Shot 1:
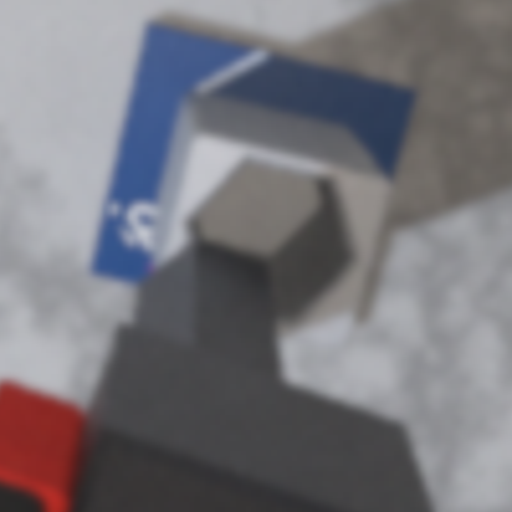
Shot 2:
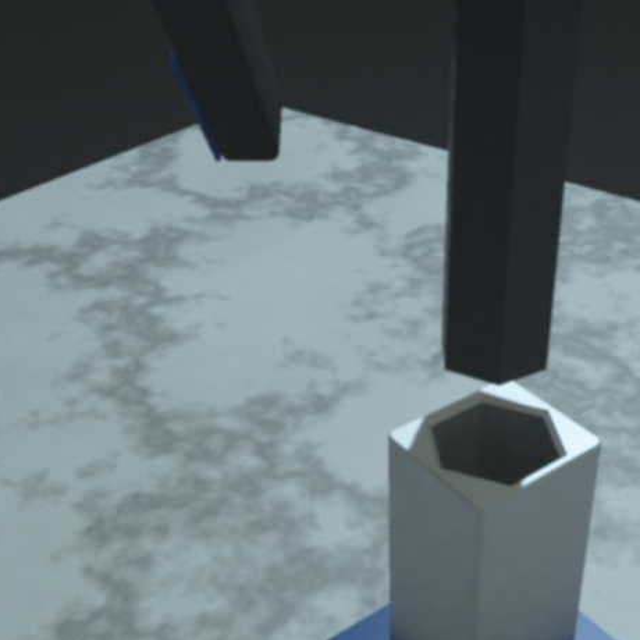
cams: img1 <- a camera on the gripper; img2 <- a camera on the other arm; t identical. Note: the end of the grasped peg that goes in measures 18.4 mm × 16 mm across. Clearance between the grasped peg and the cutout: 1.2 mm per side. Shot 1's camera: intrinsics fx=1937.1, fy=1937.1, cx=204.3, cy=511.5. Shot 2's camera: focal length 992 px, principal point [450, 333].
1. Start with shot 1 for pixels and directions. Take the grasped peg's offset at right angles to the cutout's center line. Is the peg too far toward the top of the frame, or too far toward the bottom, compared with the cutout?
Too far toward the bottom

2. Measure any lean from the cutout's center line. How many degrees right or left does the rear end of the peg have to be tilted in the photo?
2° right.

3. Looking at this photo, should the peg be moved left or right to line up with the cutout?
It should be moved right.

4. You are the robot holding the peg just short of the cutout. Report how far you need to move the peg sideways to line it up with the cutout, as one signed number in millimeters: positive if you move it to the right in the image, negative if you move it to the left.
+8.3 mm

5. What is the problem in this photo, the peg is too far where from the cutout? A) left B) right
A

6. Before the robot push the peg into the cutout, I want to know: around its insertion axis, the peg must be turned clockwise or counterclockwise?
Counterclockwise

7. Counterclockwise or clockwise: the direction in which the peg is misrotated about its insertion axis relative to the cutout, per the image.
clockwise
